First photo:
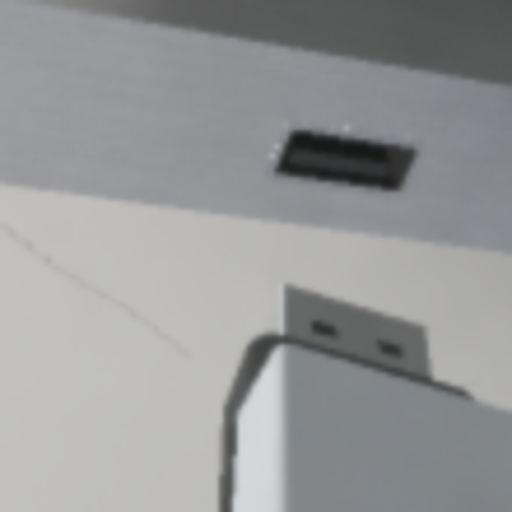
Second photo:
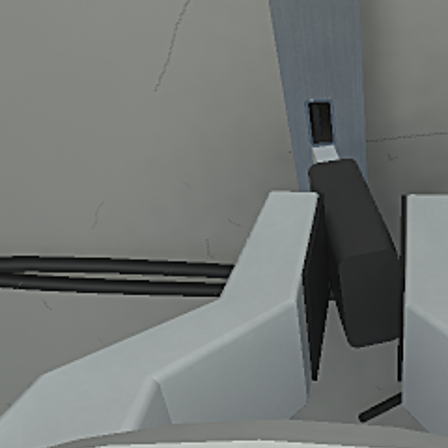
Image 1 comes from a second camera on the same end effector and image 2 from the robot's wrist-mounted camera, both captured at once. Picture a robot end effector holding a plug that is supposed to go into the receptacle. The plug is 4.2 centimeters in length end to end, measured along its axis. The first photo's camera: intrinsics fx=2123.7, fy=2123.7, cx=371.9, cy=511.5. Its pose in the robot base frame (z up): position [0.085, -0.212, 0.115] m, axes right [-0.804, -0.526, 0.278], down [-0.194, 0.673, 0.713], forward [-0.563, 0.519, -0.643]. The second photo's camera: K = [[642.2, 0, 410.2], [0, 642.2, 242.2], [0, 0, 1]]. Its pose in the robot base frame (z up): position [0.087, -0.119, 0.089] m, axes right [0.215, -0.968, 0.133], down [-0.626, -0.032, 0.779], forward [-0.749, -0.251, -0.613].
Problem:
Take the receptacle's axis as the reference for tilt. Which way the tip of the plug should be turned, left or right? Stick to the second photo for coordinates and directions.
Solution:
It should be turned to the right.
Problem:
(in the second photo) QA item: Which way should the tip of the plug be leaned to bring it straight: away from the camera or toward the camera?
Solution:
The tip should be leaned 18° toward the camera.
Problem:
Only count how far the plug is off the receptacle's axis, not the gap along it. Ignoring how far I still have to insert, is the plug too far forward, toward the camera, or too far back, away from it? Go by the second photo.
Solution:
It's too far forward.
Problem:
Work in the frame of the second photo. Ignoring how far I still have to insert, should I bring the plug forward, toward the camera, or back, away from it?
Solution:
I should bring it back.
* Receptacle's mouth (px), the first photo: (346,160)
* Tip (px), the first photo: (345,327)
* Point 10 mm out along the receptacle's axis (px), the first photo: (378,233)
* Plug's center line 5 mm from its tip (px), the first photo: (347,359)
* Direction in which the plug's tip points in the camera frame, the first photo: [-0.03, -0.56, 0.83]
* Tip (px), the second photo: (326,173)
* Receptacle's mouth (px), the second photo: (321,122)
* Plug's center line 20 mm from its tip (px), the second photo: (344,224)
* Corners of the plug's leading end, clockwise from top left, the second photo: (311,147), (334,144), (340,197), (318,201)
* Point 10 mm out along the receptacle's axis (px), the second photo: (323,153)
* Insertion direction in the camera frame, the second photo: [-0.13, -0.78, 0.61]
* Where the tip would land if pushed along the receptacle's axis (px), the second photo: (320,96)
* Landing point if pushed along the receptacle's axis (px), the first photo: (270,143)
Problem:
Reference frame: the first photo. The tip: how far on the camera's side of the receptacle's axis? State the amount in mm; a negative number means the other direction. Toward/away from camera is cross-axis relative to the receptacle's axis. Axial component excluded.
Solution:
5.1
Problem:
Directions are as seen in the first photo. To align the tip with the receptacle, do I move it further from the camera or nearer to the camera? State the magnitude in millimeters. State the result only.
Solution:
Further, 5.1 mm
